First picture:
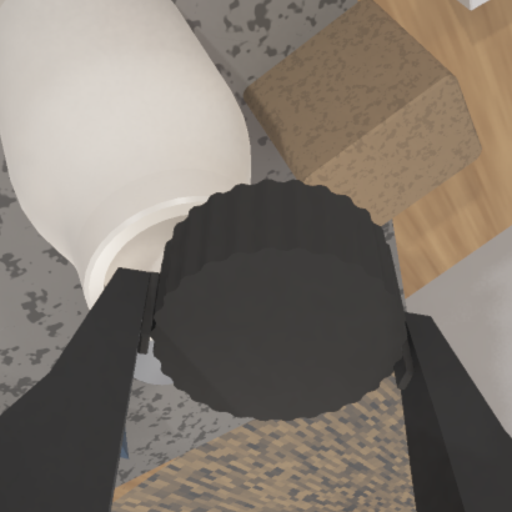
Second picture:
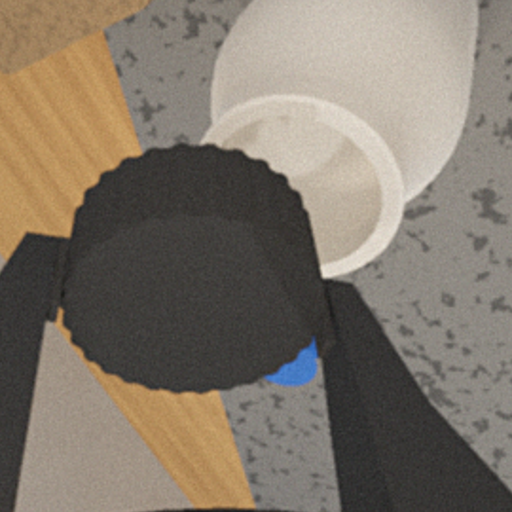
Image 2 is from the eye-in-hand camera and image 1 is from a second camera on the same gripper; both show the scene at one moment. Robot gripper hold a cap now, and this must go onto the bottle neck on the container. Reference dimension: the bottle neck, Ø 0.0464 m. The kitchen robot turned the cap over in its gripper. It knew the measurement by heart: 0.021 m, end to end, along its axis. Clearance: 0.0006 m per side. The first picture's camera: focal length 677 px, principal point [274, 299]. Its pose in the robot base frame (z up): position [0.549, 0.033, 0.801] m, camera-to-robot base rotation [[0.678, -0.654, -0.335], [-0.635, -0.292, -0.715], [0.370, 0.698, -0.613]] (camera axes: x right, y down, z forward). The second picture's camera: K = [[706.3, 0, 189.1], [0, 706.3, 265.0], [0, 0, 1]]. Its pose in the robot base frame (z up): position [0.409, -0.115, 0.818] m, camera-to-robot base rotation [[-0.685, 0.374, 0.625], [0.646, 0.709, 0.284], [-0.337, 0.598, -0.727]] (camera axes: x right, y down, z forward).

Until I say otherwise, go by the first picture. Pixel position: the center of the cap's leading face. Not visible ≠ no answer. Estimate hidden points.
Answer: [277, 275]
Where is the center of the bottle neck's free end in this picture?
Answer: [183, 276]
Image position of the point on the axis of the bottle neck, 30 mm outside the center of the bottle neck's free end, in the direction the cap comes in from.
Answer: [224, 373]
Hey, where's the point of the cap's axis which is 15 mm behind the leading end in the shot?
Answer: [278, 323]
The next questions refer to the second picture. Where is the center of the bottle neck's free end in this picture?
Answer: [292, 196]
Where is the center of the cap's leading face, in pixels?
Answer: [191, 242]
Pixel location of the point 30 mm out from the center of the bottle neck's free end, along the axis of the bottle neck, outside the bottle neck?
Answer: [255, 281]
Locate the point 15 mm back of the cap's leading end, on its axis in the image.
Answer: [192, 292]
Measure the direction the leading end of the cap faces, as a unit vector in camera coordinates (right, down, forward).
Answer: [-0.02, -0.69, 0.72]
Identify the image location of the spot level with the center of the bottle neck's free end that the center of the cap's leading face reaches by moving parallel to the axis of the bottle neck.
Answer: [211, 207]
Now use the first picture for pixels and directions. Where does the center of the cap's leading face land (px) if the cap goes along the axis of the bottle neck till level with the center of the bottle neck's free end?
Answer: [255, 235]
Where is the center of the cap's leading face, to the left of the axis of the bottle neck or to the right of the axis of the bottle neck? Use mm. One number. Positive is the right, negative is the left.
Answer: 19.6
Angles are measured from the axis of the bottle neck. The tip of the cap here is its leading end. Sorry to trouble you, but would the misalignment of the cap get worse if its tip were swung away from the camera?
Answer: Yes
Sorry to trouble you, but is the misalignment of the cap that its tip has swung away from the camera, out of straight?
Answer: Yes
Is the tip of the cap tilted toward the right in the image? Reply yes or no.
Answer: yes
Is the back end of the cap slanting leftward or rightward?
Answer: It slants leftward.
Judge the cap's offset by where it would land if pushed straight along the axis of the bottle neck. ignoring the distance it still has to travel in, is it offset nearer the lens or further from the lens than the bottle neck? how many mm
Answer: nearer the lens, 2.2 mm
